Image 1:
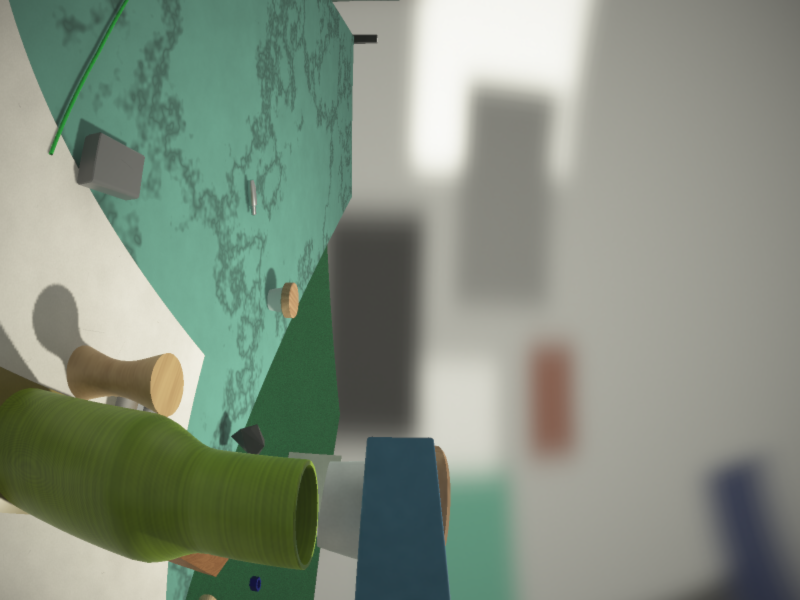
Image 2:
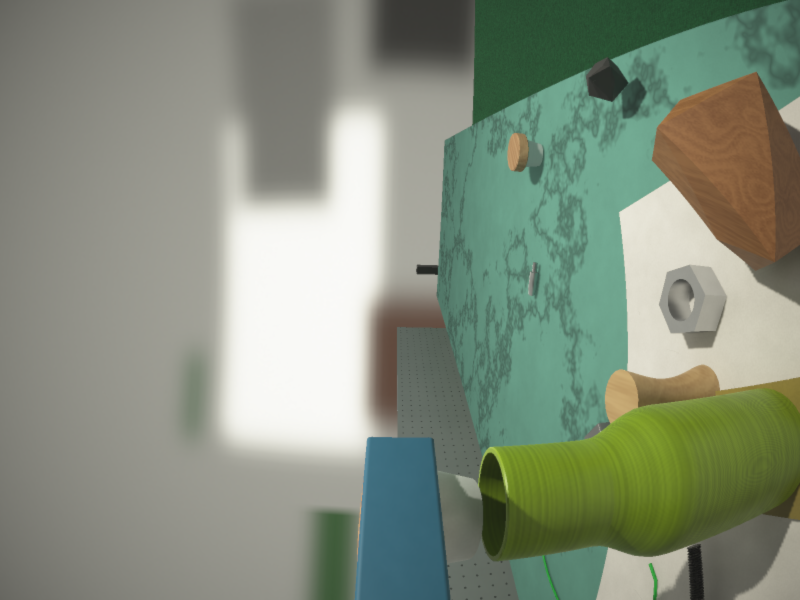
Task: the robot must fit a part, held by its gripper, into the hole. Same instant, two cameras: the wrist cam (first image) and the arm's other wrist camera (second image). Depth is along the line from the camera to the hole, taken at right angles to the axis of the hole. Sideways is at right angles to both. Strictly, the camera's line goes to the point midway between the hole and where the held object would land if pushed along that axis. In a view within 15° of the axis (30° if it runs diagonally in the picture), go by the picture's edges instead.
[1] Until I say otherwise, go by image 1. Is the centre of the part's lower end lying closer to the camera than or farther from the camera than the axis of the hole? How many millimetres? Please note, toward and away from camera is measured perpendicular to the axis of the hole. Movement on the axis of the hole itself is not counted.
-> 6 mm closer
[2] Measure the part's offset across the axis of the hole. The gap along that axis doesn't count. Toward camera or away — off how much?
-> 6 mm toward the camera.
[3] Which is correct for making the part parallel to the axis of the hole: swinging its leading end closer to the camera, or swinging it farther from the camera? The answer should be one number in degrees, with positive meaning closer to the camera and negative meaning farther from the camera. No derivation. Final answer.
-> -6
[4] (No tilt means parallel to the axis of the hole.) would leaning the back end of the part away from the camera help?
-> no
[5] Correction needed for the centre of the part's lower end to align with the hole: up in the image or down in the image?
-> down
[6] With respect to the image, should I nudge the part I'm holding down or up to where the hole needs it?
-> down
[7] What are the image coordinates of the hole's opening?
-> [308, 515]
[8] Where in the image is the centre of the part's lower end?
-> [324, 504]
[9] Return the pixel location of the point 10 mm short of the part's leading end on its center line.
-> [358, 509]
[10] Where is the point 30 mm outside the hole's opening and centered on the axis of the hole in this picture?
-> [408, 519]
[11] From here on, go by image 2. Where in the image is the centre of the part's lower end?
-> [468, 518]
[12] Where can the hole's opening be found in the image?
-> [490, 504]
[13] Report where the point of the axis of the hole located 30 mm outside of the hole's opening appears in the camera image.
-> [386, 507]
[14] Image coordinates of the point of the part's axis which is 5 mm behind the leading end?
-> [452, 518]
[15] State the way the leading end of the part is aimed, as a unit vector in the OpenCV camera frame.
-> [0.98, 0.14, 0.11]
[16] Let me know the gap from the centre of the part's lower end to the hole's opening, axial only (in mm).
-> 6
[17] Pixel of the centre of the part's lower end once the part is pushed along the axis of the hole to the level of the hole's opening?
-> [486, 517]
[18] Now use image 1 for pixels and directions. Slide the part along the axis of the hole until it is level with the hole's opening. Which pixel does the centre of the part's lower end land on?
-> [304, 502]
